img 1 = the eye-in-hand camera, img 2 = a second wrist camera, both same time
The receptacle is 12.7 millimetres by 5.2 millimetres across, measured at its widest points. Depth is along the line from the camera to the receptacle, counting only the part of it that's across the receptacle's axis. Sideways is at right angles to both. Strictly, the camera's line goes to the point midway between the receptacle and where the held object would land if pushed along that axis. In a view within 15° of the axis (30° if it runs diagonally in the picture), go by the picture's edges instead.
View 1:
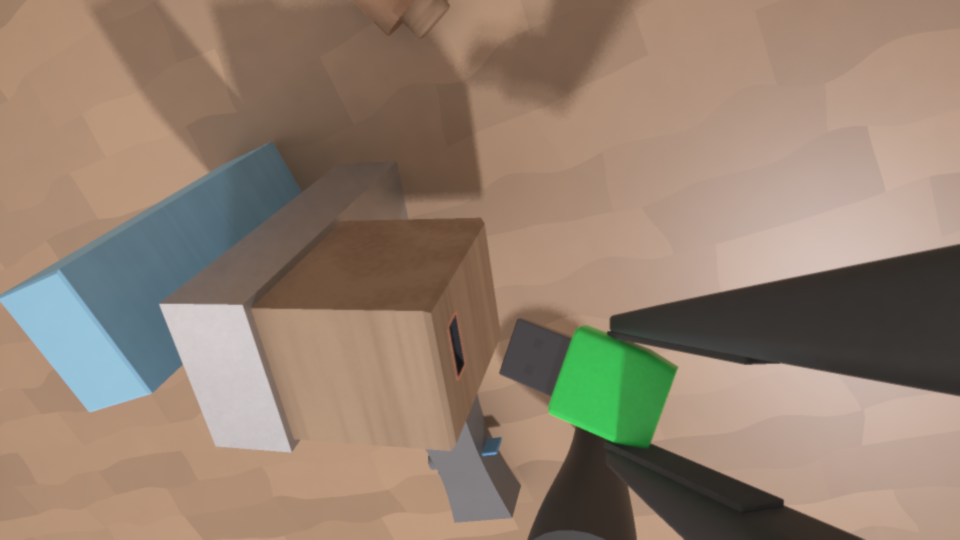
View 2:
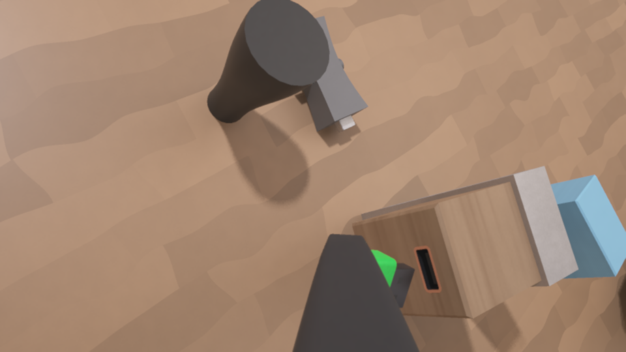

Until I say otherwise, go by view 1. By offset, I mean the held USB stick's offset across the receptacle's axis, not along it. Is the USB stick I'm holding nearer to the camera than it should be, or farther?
It's nearer than it should be.

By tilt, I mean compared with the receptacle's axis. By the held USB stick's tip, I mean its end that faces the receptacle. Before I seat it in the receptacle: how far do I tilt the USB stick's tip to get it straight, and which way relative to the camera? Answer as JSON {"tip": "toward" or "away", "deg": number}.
{"tip": "toward", "deg": 1.6}

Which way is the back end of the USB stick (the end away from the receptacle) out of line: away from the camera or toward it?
Toward it

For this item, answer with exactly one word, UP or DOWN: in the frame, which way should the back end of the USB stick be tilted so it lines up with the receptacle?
UP

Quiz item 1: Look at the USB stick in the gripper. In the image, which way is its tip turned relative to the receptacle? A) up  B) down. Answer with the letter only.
A

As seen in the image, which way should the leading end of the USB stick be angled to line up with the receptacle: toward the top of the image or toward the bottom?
bottom
